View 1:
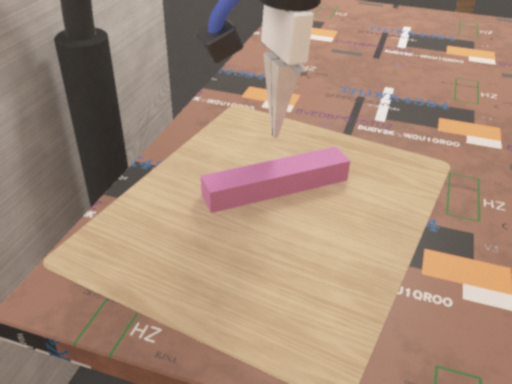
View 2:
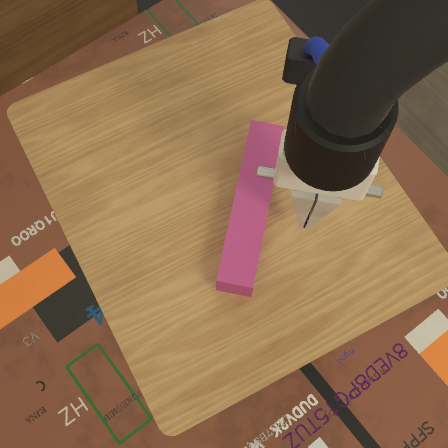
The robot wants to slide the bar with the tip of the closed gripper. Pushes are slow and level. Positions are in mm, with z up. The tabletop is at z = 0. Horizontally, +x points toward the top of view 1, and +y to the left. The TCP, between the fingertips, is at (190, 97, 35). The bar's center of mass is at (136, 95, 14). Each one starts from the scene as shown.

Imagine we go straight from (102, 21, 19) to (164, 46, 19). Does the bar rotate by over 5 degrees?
Yes

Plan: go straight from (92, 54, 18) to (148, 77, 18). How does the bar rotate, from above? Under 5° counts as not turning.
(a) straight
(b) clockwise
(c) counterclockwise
c

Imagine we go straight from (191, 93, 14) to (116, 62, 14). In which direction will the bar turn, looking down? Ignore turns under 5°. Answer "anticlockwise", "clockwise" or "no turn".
clockwise

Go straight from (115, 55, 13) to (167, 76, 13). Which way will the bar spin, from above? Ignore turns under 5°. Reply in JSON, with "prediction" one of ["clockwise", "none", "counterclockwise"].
{"prediction": "counterclockwise"}

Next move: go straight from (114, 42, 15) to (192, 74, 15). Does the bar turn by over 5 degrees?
Yes.

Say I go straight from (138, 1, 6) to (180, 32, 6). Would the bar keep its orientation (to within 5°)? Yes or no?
No
